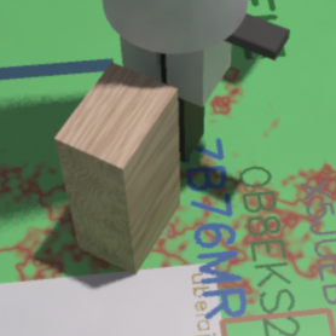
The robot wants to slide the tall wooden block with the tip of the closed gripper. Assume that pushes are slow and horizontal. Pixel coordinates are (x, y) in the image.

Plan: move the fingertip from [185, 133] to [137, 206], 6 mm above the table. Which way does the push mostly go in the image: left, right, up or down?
down

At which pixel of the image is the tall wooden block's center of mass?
[124, 174]

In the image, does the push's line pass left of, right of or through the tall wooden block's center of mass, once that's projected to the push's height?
Through it

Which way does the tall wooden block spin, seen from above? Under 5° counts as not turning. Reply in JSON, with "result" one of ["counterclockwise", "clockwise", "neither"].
{"result": "neither"}
